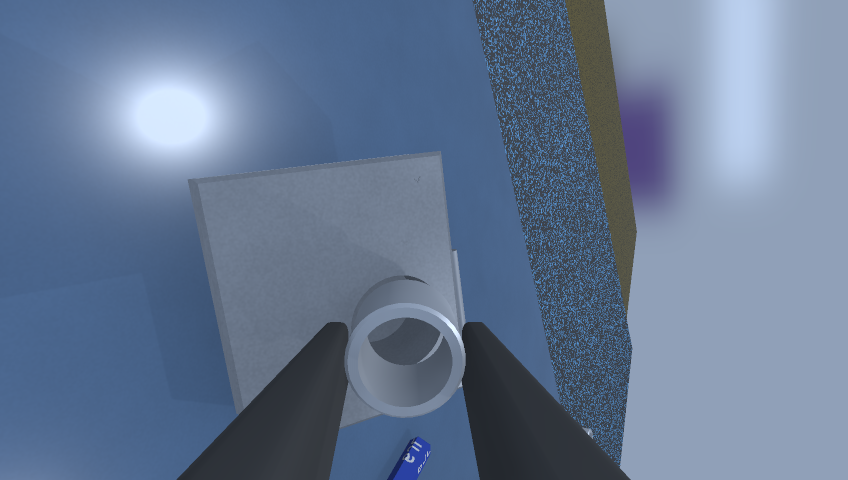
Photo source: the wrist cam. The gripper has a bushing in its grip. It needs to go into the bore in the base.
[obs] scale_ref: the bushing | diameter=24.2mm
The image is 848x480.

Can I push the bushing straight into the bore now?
Not yet. Tilt the bushing's rear end 21 deg to the right, pivoting on its leading end. Then push it straight in.
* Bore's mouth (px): (399, 323)
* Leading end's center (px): (405, 328)
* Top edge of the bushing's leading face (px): (405, 279)
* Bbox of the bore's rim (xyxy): [351, 275, 442, 370]
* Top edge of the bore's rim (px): (398, 275)
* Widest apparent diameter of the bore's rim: 99 px
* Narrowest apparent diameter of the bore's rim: 87 px
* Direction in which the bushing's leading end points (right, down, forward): [-0.05, -0.15, 0.99]
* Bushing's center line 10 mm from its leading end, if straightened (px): (421, 341)
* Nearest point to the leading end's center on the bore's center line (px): (405, 328)
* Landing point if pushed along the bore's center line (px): (399, 323)
